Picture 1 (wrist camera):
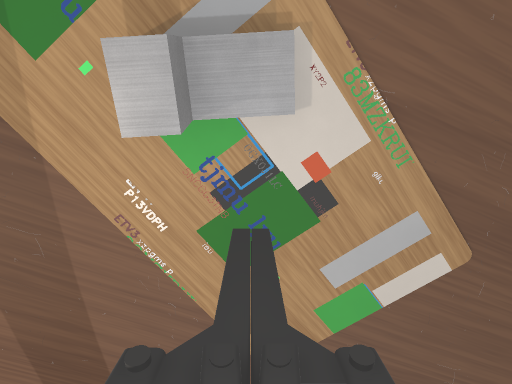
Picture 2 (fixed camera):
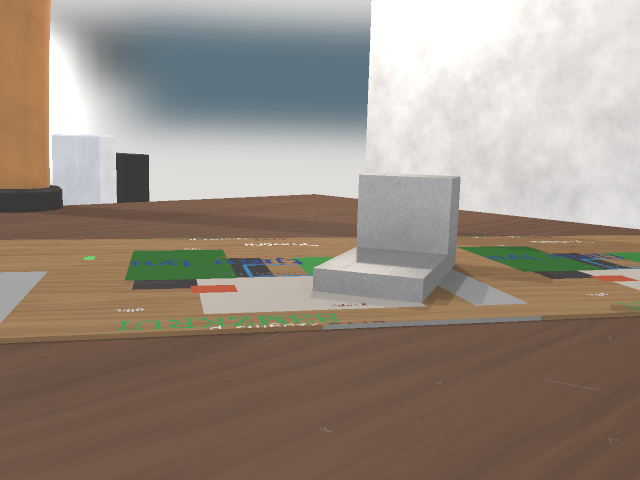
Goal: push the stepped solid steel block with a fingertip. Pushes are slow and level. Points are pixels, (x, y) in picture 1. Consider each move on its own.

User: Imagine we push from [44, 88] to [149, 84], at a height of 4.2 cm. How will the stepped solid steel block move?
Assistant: It slides along with almost no turn.

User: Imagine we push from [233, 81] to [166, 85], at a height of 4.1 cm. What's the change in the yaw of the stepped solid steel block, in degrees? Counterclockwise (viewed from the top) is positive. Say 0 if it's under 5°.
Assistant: 0

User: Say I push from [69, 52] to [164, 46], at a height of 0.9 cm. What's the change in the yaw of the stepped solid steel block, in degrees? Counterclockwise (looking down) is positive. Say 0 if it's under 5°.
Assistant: -22

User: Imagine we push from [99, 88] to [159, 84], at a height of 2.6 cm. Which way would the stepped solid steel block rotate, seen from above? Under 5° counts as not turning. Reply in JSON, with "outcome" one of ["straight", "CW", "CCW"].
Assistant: {"outcome": "straight"}

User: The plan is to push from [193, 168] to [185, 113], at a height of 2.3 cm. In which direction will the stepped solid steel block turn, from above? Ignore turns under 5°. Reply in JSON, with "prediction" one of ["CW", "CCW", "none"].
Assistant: {"prediction": "none"}

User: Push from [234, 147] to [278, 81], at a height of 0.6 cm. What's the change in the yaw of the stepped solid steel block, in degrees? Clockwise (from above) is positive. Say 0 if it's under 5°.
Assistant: -25

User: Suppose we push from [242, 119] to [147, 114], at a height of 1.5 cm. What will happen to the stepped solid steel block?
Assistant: It slides, and turns clockwise by about 45° (seen from above).

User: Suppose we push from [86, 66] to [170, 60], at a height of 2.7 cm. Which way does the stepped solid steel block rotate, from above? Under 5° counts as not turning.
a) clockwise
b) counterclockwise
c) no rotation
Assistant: a

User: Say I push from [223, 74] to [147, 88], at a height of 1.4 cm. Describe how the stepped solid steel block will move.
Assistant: It slides along with almost no turn.

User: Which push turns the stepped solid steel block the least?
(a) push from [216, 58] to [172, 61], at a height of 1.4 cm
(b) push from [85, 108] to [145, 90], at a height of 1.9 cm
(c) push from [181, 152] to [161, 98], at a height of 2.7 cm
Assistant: (b)
